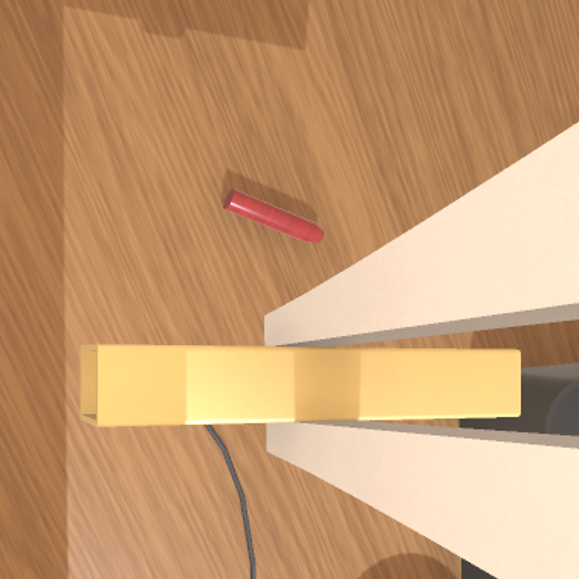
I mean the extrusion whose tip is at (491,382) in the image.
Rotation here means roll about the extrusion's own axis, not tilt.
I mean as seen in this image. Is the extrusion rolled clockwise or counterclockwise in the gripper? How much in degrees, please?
clockwise, 3°
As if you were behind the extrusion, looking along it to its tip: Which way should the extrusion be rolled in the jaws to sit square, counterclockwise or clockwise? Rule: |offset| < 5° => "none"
none
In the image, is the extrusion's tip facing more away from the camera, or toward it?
away
